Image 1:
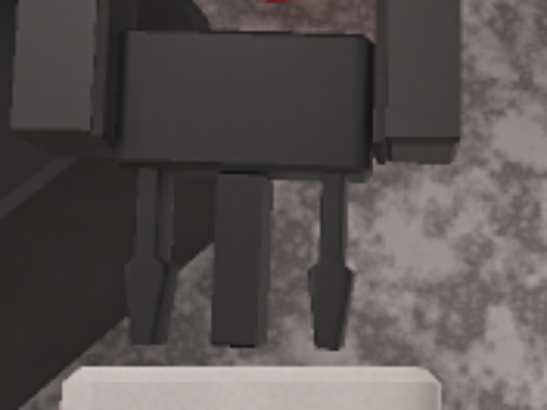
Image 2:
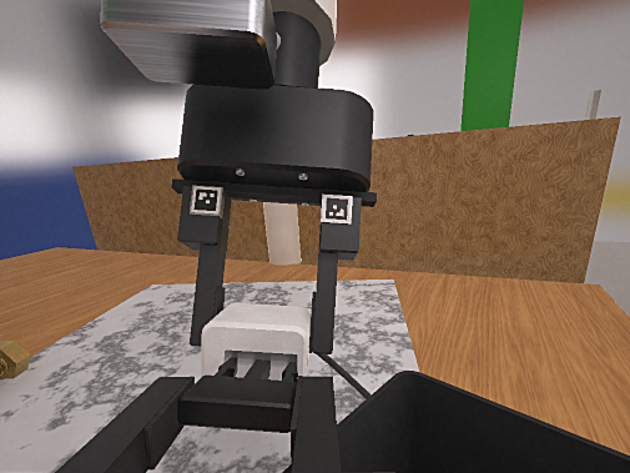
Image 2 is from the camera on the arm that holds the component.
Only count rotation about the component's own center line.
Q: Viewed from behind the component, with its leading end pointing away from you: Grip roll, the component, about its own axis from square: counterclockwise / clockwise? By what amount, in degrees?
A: 4 degrees clockwise

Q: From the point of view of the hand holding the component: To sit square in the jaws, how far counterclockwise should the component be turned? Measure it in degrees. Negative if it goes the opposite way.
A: 4
